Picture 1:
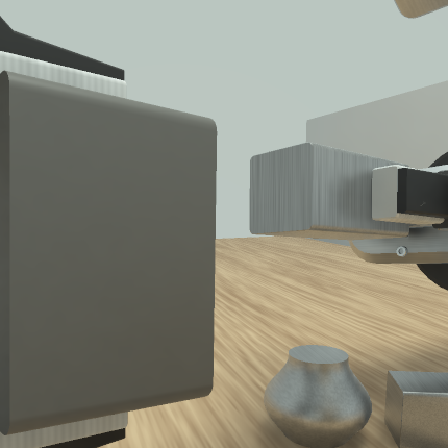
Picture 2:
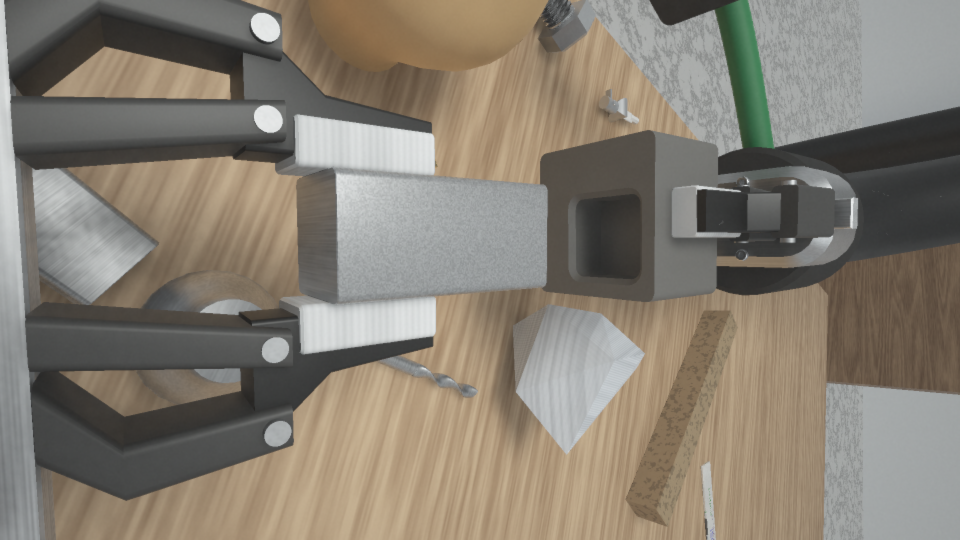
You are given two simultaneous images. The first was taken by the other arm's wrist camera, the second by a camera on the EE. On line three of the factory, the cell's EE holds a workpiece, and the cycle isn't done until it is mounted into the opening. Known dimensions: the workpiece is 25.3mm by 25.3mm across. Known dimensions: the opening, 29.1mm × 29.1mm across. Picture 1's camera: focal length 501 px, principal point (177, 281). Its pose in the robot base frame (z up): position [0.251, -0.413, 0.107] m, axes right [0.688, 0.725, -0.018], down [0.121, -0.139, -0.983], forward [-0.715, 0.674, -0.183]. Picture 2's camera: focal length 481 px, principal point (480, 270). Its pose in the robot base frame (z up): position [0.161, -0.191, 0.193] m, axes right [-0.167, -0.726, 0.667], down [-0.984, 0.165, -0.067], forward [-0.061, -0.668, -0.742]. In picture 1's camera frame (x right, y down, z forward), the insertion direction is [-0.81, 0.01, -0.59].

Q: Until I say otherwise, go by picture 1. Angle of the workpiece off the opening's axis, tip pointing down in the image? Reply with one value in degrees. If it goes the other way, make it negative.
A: 0
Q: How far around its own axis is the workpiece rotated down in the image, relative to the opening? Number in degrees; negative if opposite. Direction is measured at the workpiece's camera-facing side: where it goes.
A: -1
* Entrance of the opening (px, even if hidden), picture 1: (123, 236)
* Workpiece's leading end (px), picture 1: (278, 190)
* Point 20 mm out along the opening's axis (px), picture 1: (188, 239)
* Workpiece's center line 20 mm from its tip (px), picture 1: (320, 196)
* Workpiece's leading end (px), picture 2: (514, 236)
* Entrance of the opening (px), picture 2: (602, 237)
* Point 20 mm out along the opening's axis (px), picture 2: (562, 237)
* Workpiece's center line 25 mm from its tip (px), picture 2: (432, 236)
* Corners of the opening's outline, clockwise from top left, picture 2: (572, 199), (637, 192), (636, 280), (572, 276)
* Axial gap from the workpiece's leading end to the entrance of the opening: 54.3 mm
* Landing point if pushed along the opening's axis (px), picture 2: (640, 236)
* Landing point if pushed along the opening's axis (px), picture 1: (123, 170)
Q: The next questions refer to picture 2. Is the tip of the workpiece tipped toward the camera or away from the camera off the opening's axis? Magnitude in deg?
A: 0 degrees
